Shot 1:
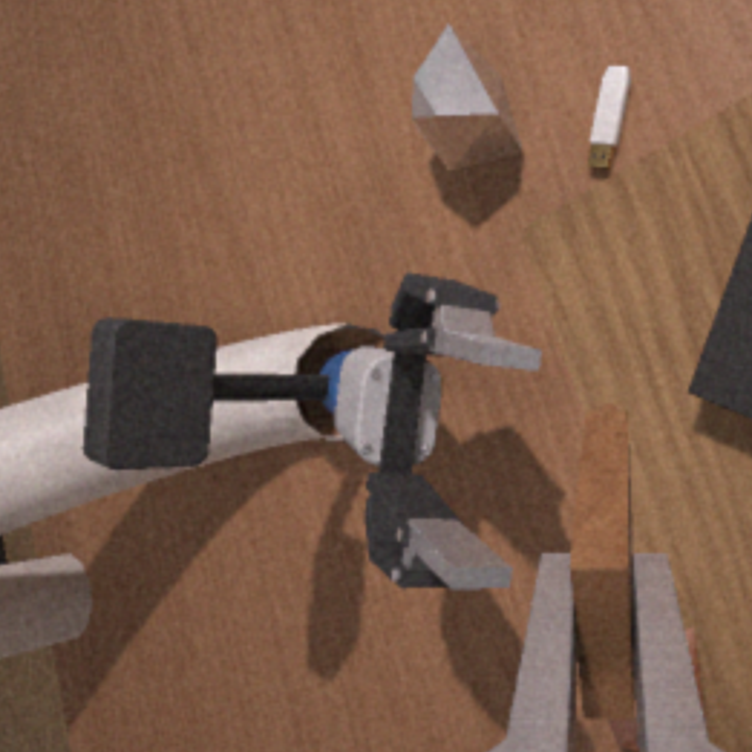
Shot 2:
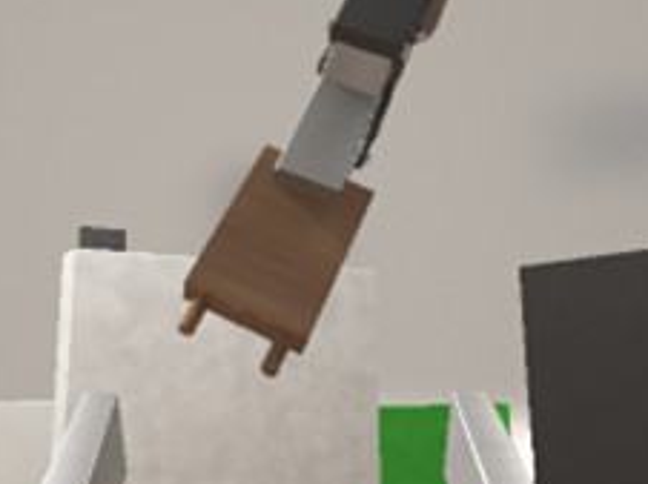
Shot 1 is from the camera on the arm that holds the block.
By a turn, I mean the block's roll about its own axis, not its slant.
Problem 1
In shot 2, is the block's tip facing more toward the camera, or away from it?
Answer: toward
